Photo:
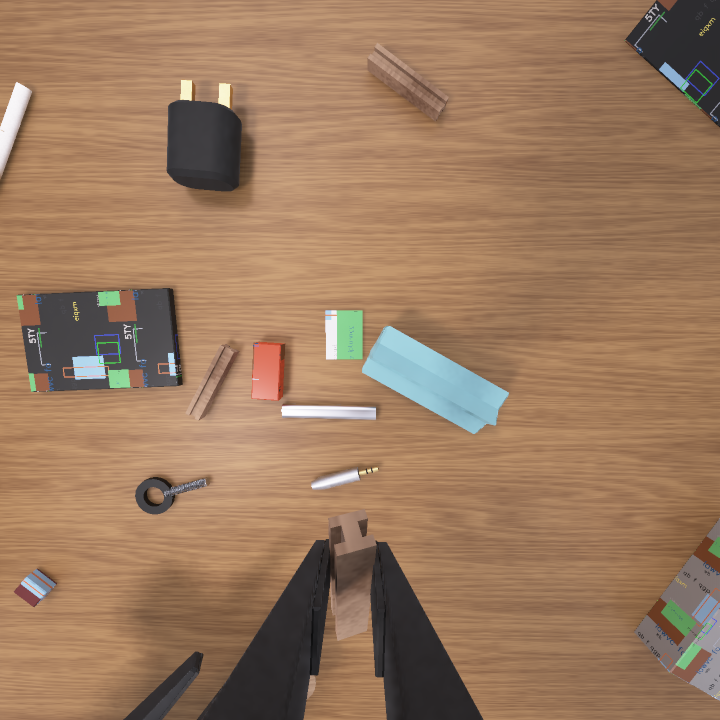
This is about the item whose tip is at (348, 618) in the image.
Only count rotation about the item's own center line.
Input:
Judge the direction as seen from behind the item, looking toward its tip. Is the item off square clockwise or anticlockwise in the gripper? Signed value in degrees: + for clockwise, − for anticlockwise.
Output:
-17

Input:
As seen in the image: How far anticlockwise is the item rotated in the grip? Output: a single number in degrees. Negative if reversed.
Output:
17

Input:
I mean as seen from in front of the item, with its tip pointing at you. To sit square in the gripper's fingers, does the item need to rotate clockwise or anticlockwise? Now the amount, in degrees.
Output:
Anticlockwise, 17 deg
